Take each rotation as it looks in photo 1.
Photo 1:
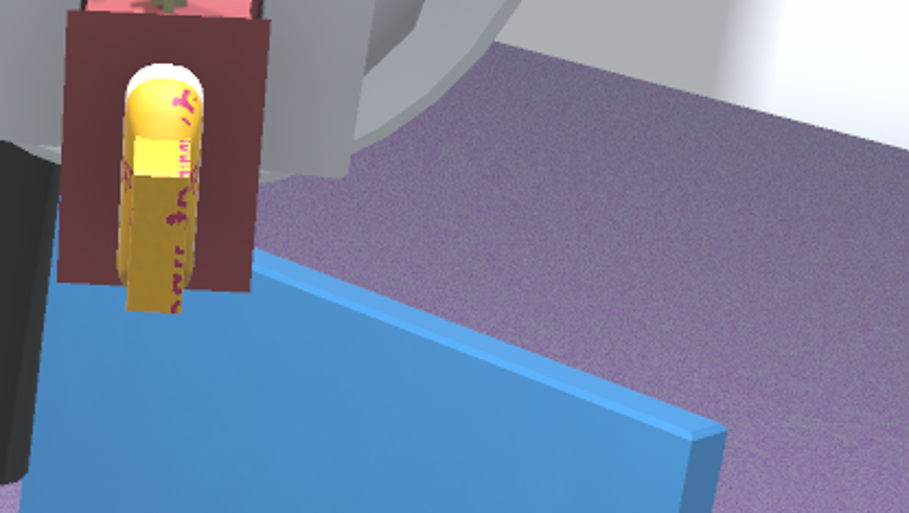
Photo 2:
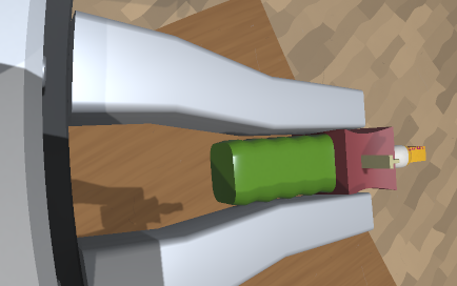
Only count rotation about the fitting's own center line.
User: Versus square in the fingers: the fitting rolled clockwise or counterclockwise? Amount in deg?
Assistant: Counterclockwise, 3°
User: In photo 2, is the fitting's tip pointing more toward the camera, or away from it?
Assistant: Away
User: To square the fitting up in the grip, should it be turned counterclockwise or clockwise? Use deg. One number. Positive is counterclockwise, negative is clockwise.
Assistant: -3
